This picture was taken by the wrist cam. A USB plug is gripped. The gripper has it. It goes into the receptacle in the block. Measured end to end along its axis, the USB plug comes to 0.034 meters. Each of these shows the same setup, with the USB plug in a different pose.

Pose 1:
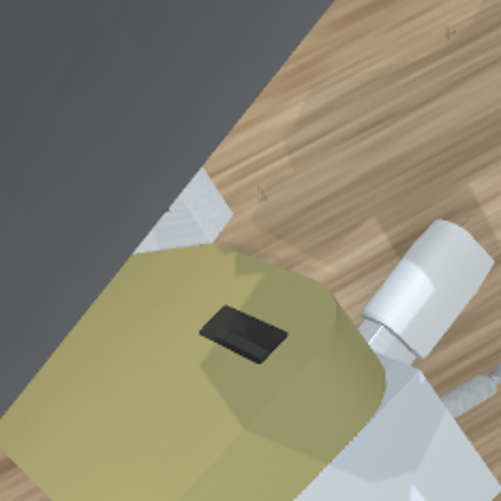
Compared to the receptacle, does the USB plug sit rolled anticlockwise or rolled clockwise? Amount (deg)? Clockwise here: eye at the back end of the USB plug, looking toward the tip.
Anticlockwise, 21°
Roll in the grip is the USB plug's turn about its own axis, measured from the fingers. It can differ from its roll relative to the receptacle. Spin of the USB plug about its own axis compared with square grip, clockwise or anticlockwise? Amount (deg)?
Anticlockwise, 7°
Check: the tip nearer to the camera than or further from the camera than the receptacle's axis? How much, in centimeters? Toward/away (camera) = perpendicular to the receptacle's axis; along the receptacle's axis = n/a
Nearer, 0.88 cm
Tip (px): (179, 236)
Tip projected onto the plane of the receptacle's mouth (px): (281, 364)

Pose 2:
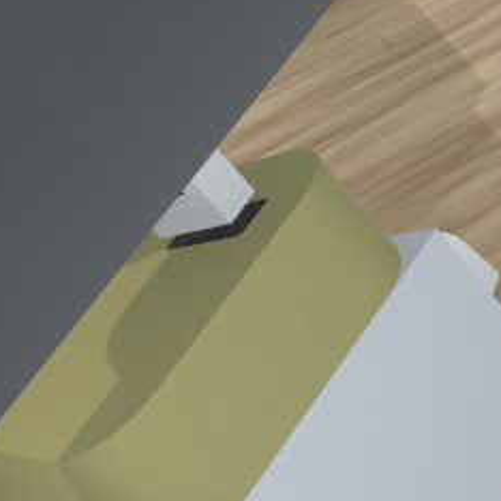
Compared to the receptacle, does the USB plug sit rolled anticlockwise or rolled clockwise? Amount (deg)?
0°
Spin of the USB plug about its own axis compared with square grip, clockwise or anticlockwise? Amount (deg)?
0°
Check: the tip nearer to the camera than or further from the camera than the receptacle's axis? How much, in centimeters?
0.00 cm
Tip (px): (206, 217)
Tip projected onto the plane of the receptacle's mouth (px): (214, 225)

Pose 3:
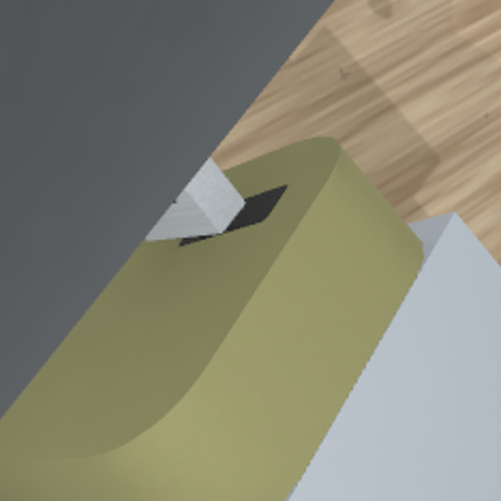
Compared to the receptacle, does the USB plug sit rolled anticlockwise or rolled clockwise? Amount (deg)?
Clockwise, 7°
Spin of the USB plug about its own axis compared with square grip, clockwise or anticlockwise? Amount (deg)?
0°
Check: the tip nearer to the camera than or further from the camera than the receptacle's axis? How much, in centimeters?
Further, 0.34 cm
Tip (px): (195, 223)
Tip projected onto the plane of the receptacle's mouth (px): (199, 228)

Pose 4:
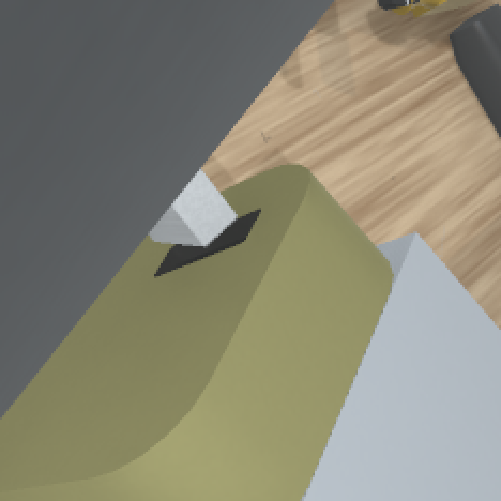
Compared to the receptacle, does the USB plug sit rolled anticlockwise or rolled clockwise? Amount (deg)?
Clockwise, 29°
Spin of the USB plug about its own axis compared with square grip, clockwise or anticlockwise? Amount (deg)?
Clockwise, 14°
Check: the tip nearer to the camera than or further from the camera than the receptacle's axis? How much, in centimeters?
Further, 0.01 cm
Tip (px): (194, 231)
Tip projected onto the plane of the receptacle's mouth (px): (206, 243)

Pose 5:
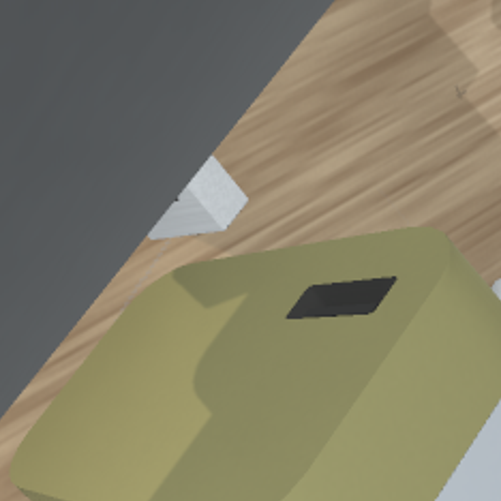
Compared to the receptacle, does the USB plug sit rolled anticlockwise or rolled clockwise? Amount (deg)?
0°
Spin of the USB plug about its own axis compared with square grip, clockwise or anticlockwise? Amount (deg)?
0°
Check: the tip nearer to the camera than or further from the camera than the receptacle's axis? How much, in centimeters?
Further, 0.03 cm
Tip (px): (198, 221)
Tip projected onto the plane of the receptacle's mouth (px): (297, 329)

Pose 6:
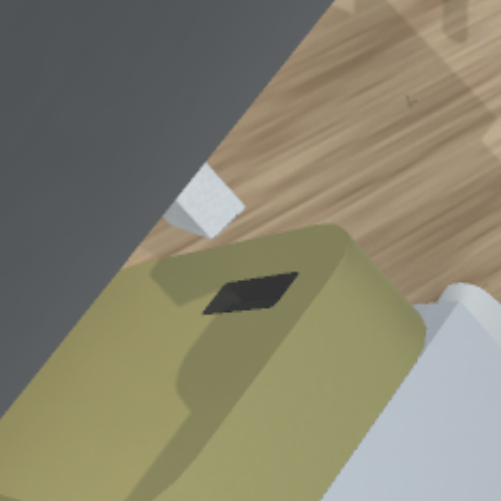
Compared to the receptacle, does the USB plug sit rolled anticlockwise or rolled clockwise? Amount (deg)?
Clockwise, 21°
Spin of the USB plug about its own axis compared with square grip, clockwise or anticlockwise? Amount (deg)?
Clockwise, 21°
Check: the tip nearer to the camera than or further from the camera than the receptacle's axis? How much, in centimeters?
Nearer, 0.38 cm
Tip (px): (206, 217)
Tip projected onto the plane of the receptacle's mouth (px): (274, 290)

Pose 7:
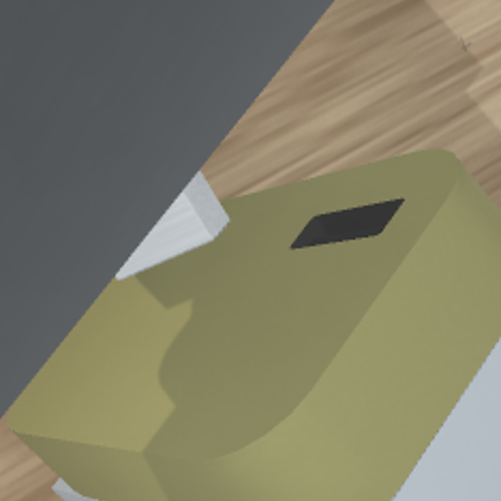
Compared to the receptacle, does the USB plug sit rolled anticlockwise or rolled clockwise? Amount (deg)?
Anticlockwise, 23°
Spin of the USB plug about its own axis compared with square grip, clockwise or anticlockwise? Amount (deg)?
Anticlockwise, 23°
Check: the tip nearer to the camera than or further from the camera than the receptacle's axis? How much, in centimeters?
Nearer, 0.60 cm
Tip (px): (173, 252)
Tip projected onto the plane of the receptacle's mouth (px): (247, 332)

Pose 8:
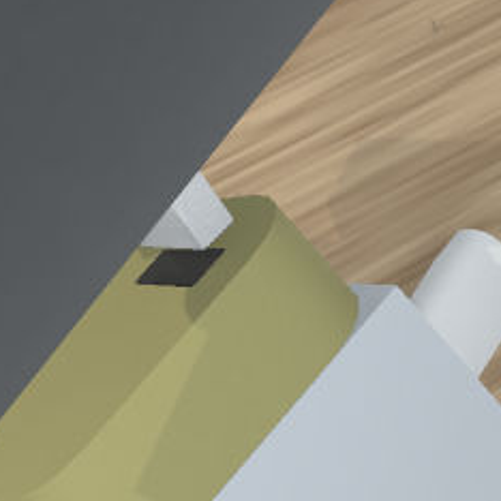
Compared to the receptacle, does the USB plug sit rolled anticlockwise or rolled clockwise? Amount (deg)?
Anticlockwise, 1°
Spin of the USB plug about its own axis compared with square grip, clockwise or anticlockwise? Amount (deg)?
Clockwise, 8°
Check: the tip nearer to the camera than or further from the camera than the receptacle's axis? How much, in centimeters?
Further, 0.11 cm
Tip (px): (186, 235)
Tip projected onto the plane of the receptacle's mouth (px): (196, 245)
